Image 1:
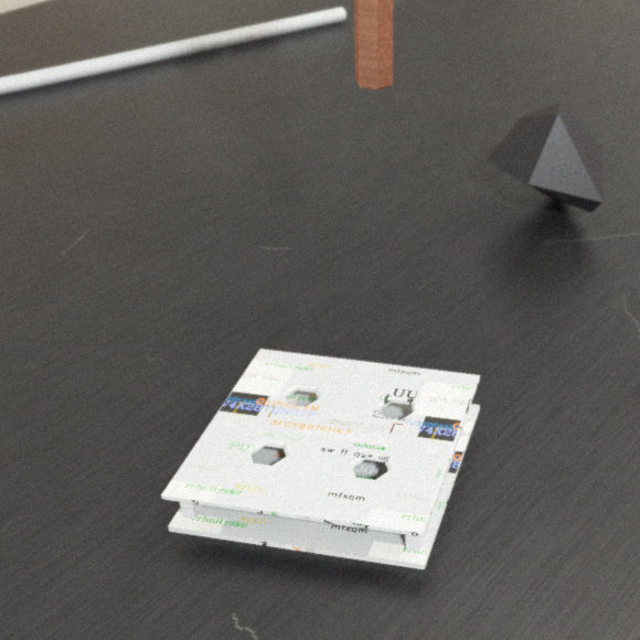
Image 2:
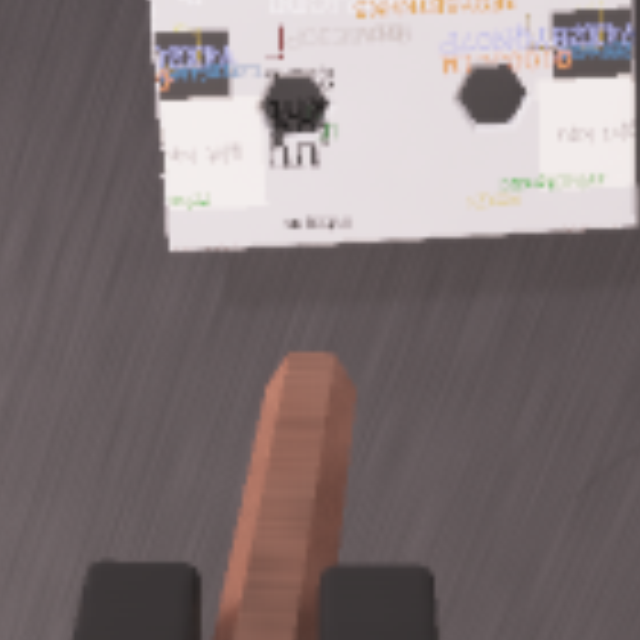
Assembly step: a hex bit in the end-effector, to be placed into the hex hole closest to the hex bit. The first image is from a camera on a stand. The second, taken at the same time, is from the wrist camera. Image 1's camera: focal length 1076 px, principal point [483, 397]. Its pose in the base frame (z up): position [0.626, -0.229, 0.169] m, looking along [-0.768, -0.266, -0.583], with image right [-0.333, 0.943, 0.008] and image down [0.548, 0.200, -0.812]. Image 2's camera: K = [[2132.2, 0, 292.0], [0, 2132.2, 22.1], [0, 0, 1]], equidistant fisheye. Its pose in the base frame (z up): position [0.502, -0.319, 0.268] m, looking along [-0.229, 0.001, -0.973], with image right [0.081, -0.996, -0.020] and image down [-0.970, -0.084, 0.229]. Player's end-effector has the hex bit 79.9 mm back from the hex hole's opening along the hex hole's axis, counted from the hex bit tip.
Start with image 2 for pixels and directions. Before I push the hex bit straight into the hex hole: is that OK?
Not yet. Tilt the hex bit's back end 3° to the right, pivoting on its tip. Turn it 4° anticlockwise, as seen from its back end. Shift the hex bit 3 mm to the left and 4 mm toward the viewer. Then slide it straight in.
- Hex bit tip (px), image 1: [373, 83]
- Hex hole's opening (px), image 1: [396, 407]
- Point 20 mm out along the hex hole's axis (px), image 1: [393, 339]
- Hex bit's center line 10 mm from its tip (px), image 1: [373, 35]
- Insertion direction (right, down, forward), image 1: [-0.01, 0.81, 0.58]
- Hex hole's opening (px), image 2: [295, 107]
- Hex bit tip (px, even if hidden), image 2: [311, 386]
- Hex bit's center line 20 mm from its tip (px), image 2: [296, 482]
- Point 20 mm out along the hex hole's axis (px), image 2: [292, 153]
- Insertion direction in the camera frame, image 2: [0.02, -0.23, 0.97]
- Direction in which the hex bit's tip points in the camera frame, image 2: [0.07, -0.23, 0.97]
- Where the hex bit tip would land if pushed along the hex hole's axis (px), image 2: [319, 137]
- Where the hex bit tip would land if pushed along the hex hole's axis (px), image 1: [390, 396]
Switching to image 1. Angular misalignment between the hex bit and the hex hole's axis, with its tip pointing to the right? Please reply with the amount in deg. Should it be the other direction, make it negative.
-3
